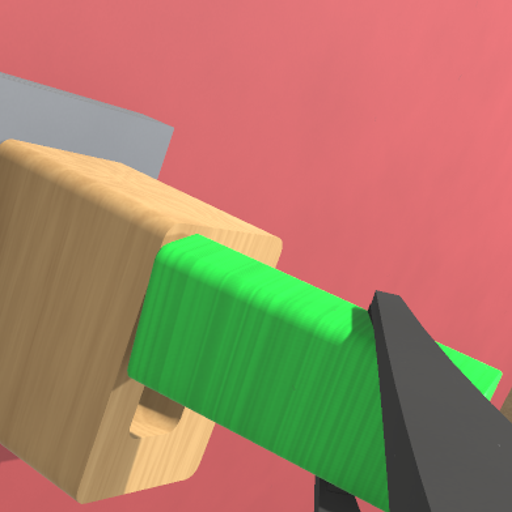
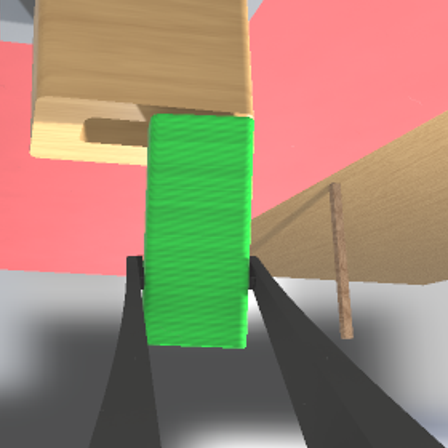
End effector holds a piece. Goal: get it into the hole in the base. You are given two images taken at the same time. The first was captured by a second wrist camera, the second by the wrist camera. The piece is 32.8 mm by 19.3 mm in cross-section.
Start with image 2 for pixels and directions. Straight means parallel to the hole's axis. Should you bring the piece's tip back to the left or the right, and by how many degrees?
The left, 3°
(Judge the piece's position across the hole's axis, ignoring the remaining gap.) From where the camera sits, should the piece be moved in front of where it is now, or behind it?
behind
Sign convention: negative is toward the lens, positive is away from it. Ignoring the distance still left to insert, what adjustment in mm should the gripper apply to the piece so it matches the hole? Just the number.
10.8
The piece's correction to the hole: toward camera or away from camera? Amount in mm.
Away from camera, 10.8 mm.
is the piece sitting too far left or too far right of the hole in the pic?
too far right
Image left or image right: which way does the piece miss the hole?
Image right
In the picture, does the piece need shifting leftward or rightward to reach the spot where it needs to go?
It needs shifting leftward.
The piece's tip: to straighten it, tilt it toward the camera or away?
Away, by 11°.
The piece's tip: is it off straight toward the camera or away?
Toward, by 11°.
